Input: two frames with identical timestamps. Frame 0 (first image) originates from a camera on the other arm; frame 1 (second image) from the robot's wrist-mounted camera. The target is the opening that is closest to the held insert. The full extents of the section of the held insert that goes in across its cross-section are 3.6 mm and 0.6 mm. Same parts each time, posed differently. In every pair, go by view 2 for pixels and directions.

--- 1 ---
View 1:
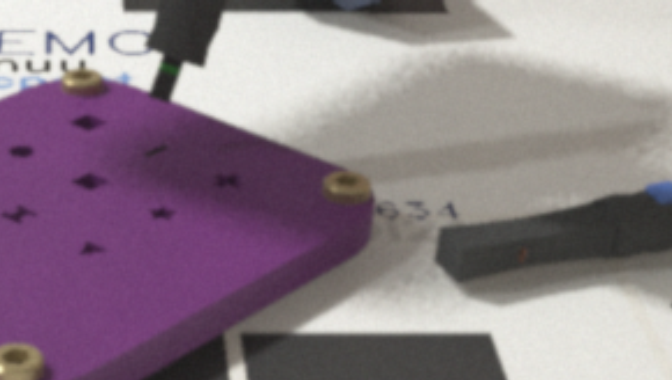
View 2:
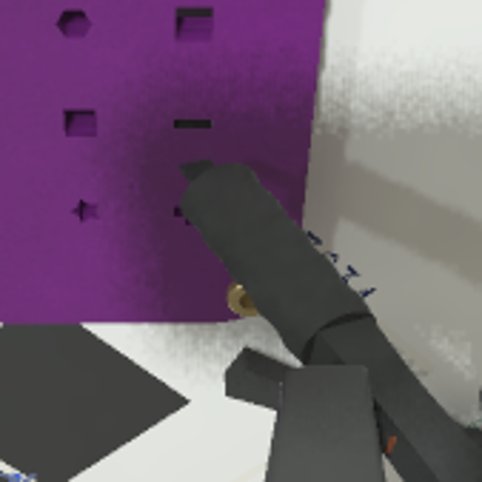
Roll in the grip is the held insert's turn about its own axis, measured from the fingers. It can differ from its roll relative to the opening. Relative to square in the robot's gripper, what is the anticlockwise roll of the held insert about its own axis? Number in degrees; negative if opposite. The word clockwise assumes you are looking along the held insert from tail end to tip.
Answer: -7

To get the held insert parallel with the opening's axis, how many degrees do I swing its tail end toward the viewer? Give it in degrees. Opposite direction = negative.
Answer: +3

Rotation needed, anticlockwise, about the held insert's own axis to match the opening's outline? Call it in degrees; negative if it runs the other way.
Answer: +7
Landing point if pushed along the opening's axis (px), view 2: (193, 125)
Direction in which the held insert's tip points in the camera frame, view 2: [-0.45, -0.66, 0.60]

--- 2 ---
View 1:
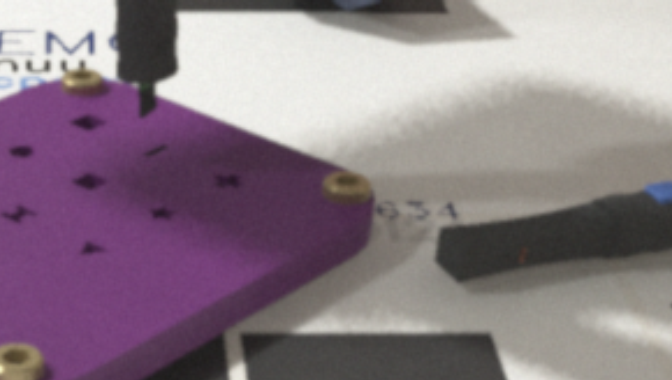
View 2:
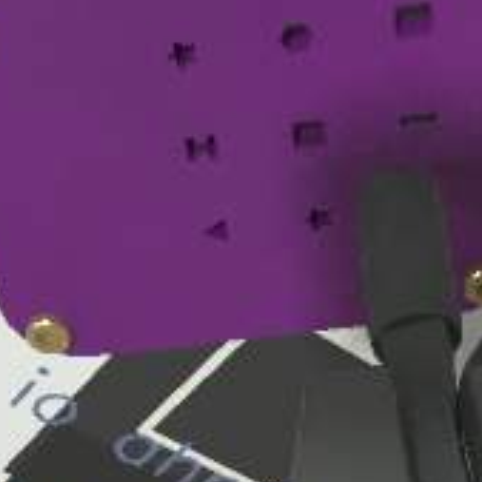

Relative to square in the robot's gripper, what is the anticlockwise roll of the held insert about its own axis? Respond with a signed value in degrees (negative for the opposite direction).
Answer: +23

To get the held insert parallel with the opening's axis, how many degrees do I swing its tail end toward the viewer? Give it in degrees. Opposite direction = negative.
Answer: -2

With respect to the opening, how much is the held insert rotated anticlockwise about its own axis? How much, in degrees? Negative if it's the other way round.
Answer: +13
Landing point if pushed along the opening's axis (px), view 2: (387, 134)
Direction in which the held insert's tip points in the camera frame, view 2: [0.06, -0.67, 0.74]
